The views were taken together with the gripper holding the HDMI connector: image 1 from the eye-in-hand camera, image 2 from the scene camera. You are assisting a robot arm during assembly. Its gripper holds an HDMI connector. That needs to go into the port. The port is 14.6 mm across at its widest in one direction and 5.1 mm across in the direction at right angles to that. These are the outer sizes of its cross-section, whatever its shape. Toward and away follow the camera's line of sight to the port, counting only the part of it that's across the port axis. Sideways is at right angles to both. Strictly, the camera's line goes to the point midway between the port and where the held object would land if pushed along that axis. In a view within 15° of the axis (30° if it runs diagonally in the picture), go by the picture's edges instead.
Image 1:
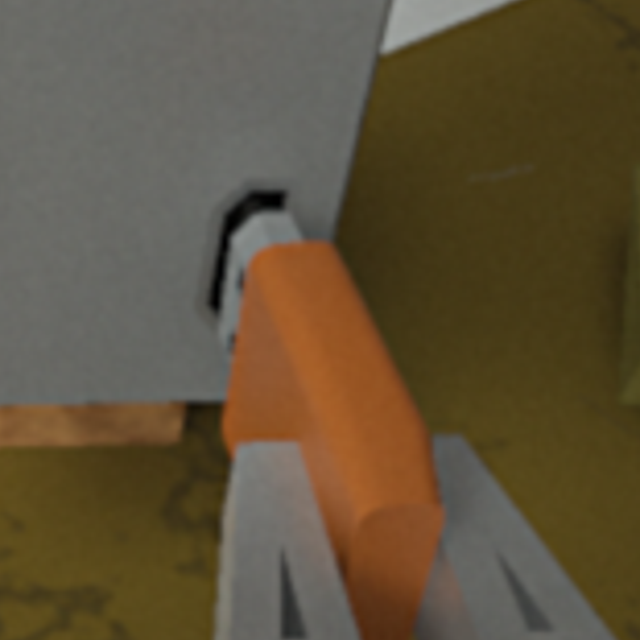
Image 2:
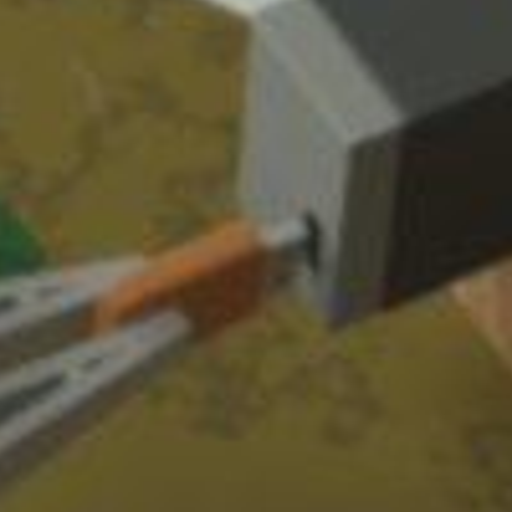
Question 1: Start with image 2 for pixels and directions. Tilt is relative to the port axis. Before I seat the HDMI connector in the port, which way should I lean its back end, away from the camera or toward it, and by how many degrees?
Away from the camera, by 6 degrees.
